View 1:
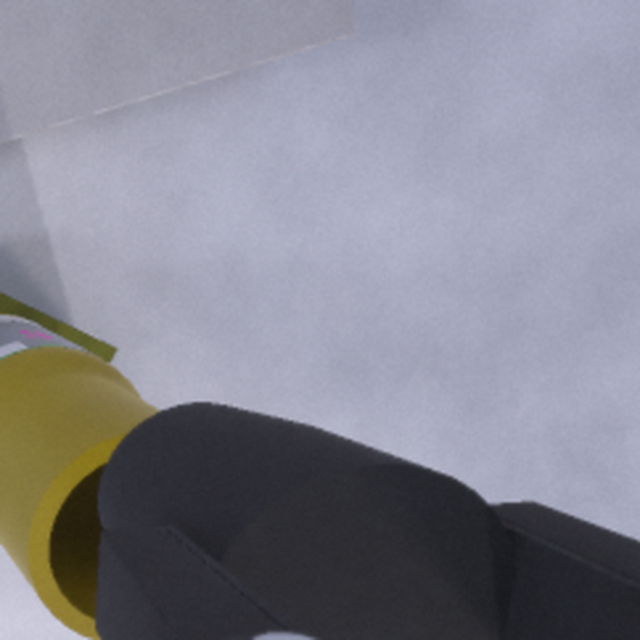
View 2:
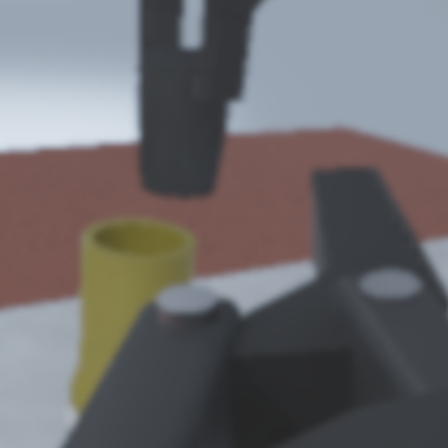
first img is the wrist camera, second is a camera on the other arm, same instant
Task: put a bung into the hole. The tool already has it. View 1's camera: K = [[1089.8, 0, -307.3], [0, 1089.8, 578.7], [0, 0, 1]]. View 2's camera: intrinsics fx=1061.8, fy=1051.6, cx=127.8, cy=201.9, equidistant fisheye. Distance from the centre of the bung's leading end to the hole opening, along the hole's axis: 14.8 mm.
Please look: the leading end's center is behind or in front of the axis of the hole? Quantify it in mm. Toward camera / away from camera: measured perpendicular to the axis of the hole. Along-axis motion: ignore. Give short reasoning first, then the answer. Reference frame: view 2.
View 2: leading end at (177,187), hole at (139,238)
View 1: leading end at (187,489), hole at (144,541)
Let g be the gap along the axis, d the offset away from view 2's camera, and s the offset to the right in view 2
s ≈ 10.3 mm
In view 2 it looks 16.0 mm out along the axis: 0.94 g + 0.35 d - 0.01 s = 16.0
In view 1 it looks -0.9 mm out along the axis: 0.47 g - 0.85 d - 0.23 s = -0.9
Solving: g = 14.7 mm, d = 6.4 mm
So: behind, 6.4 mm

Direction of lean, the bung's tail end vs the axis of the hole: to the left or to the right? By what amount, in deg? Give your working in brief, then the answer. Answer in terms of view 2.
Leading end at (177,187)
30 mm back along its center line: (184,89)
If it were straight, that would be at (184,89)
The difference has a component of 0.0 px to the right
At about 3.46 px/mm, that's 0.0 / 3.46 = 0.0 mm
Its tail end leans asin(0.0 / 30) = 0° that way
So: 0°
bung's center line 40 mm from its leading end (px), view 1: (354,609)
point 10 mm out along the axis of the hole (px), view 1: (170,565)
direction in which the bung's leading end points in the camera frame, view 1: [0.03, -0.36, 0.93]
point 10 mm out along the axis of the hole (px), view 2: (141,206)
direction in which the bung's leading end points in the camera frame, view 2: [-0.05, 0.94, 0.32]
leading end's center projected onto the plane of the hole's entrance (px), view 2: (174,233)
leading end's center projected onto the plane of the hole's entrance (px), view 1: (146,460)
